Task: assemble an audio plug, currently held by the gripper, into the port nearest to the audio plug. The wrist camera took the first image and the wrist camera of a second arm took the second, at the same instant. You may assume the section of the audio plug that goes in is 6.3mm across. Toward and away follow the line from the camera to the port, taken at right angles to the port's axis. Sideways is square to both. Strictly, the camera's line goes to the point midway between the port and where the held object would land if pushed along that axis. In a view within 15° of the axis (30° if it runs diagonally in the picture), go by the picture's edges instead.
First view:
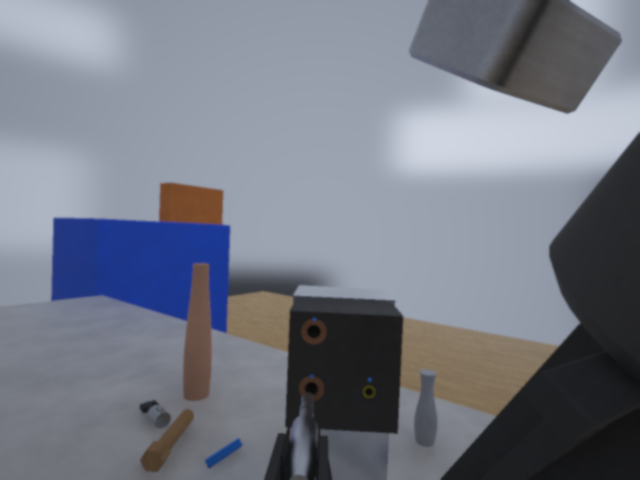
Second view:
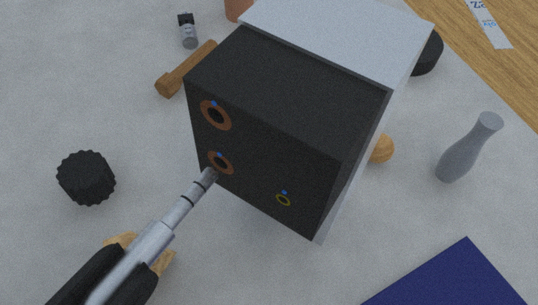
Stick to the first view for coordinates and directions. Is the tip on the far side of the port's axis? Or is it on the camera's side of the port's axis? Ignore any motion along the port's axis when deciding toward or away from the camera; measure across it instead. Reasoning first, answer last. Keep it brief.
The first view: tip at (308, 398), port at (311, 388)
The second view: tip at (213, 171), port at (220, 162)
Let g be the gap along the axis, d the offset away from the first view's camera, and s the offset to the right in the first view
s ≈ -1.1 mm
In the first view it looks 4.5 mm out along the axis: 0.41 g + 0.91 d + 0.01 s = 4.5
In the second view it looks 4.3 mm out along the axis: 0.91 g + 0.38 d - 0.13 s = 4.3
Solving: g = 3.1 mm, d = 3.6 mm
=> far side

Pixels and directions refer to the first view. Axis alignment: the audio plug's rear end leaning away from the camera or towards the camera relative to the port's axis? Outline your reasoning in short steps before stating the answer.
If it were straight, the audio plug would be seen about 25° from end-on
It's seen about 22° from end-on
Its rear end leans 25 - 22 = 3° towards the camera, so its tip points away from the camera
=> towards
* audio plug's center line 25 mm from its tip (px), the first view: (305, 422)
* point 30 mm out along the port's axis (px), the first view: (307, 419)
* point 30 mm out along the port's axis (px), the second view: (170, 221)
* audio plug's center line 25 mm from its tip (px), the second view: (172, 218)
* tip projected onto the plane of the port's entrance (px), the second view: (218, 165)
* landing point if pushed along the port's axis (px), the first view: (308, 395)
